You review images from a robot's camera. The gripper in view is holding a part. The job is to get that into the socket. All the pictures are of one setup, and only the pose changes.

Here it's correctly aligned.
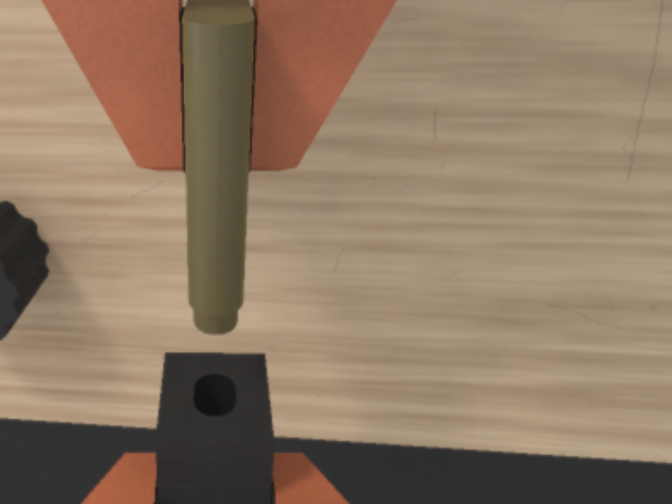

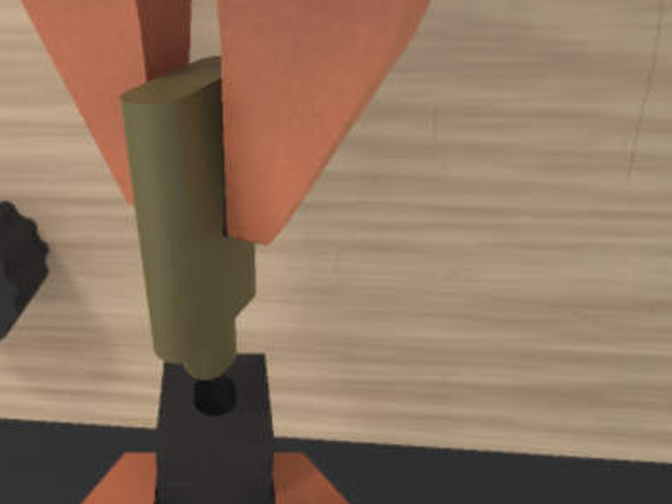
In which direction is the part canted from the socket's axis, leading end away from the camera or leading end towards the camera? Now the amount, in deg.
Towards, 0.2°
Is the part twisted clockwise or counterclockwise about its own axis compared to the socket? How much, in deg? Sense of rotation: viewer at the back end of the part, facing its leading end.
Clockwise, 31.1°
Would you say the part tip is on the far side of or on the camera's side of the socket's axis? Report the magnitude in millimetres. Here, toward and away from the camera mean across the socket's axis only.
Camera's side, 1.4 mm
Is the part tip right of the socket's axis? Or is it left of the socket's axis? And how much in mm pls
Left, 0.7 mm
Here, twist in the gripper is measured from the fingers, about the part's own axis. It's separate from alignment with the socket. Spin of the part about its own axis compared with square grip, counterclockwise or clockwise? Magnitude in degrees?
Clockwise, 1.8°
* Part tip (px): [211, 360]
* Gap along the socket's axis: 9.2 mm

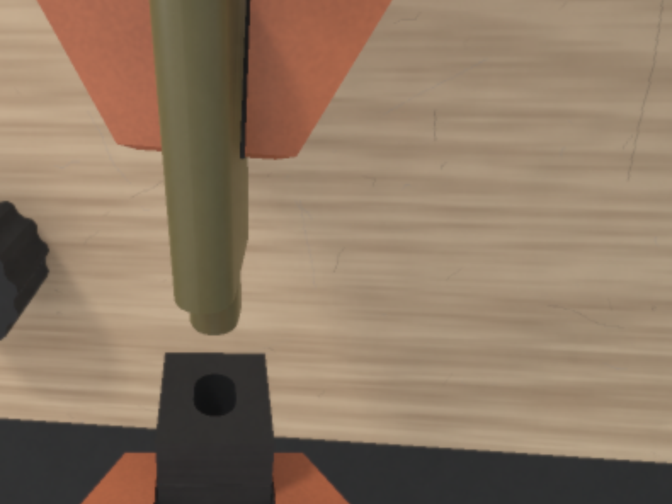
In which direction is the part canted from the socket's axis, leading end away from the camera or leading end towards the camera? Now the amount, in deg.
Towards, 0.2°
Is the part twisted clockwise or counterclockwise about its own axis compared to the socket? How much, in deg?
Clockwise, 8.9°
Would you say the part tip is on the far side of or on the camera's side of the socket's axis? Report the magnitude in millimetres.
Camera's side, 6.5 mm
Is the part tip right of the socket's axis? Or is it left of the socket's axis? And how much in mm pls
Right, 0.1 mm
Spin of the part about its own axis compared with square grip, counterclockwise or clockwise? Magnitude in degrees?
0.0°
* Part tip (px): [216, 315]
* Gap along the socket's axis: 22.7 mm

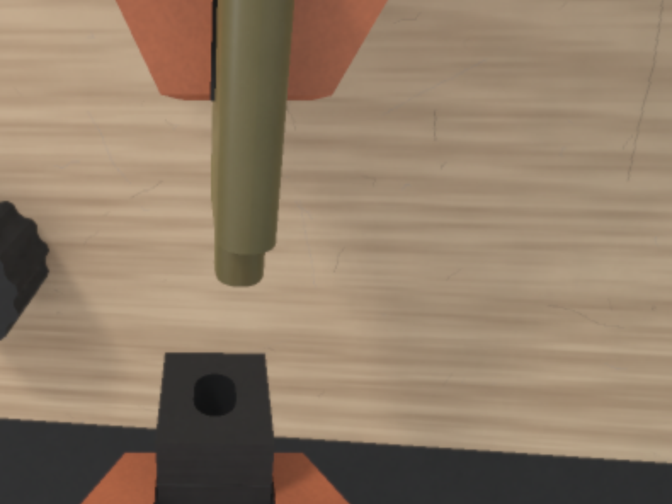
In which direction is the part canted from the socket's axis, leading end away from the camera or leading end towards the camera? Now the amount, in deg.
Towards, 3.5°
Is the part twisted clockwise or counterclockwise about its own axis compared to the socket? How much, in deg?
Counterclockwise, 2.7°
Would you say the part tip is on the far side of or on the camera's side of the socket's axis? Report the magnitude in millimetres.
Camera's side, 2.6 mm
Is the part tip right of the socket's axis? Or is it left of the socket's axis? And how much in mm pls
Right, 3.5 mm
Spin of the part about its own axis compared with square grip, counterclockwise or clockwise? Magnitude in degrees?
0.0°
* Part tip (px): [238, 270]
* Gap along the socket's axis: 28.5 mm

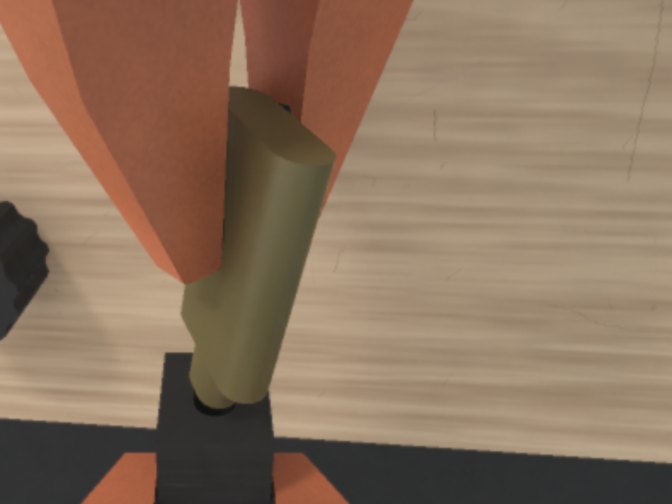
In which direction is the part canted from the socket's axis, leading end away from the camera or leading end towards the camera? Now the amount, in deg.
Away, 3.1°
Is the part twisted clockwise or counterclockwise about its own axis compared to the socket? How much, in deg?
Counterclockwise, 22.4°
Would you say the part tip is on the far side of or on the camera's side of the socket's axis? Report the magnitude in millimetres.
Camera's side, 3.7 mm
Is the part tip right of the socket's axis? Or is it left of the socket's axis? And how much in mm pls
Left, 0.2 mm
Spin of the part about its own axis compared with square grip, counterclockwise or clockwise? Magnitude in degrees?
Clockwise, 17.4°
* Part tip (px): [213, 386]
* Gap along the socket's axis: 5.5 mm
